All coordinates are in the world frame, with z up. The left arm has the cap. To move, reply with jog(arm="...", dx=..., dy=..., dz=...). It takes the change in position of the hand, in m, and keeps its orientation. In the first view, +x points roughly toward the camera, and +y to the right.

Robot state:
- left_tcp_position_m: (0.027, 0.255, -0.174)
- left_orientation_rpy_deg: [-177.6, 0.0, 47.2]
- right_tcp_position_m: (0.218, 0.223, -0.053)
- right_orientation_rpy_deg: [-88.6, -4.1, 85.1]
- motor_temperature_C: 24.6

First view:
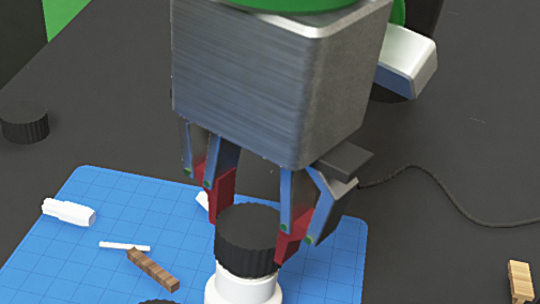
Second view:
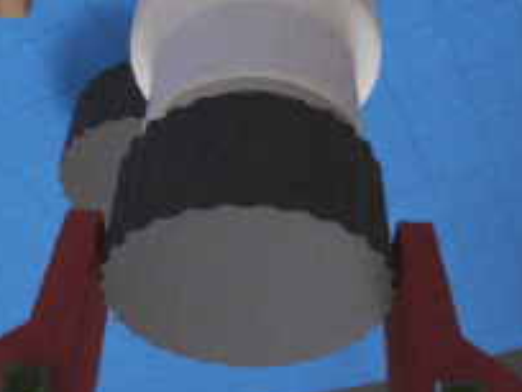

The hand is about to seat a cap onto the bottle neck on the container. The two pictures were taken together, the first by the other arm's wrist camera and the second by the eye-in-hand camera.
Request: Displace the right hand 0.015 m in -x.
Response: jog(arm="right", dx=-0.015, dy=0.000, dz=0.000)
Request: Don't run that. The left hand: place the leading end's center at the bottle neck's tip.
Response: jog(arm="left", dx=0.000, dy=0.000, dz=-0.007)
